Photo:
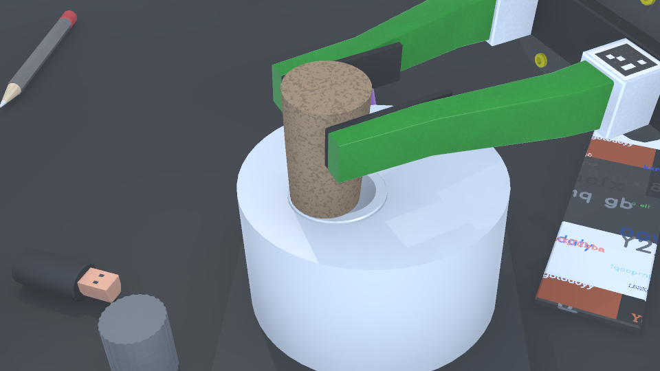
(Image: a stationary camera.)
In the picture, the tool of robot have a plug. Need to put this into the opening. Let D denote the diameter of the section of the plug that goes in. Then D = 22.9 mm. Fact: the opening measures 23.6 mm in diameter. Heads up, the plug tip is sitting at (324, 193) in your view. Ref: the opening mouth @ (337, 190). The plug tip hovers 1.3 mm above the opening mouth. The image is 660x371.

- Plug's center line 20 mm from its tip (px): (325, 142)
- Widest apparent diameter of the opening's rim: 77 px
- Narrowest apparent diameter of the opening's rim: 47 px
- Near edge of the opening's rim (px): (338, 214)
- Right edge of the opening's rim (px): (375, 188)
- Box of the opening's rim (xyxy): [298, 167, 375, 214]
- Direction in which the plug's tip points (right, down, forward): [-0.01, 0.73, 0.68]
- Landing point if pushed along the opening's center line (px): (325, 197)
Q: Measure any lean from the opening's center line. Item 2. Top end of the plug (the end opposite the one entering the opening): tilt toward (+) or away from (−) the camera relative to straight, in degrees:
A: 6°
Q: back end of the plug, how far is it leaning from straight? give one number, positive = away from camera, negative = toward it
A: -6°
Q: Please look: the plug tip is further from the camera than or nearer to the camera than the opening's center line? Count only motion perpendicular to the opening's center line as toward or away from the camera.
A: Nearer
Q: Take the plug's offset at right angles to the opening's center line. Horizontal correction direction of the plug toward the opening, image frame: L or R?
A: R
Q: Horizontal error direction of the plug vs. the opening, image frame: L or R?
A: L
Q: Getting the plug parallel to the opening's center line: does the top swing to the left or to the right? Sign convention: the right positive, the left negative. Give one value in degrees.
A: -3
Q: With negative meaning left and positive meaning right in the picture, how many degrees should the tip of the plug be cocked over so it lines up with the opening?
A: 3°
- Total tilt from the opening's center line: 6°
